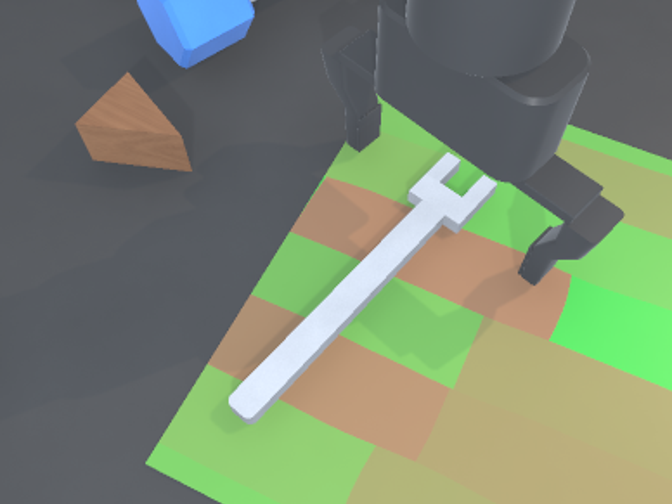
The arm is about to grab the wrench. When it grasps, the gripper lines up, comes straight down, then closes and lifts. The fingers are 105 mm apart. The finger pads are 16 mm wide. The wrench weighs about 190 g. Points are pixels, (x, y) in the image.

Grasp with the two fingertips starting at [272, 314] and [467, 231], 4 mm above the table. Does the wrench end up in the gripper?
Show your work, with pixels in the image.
Way in: a finger hits the wrench at [462, 215].
Answer: No
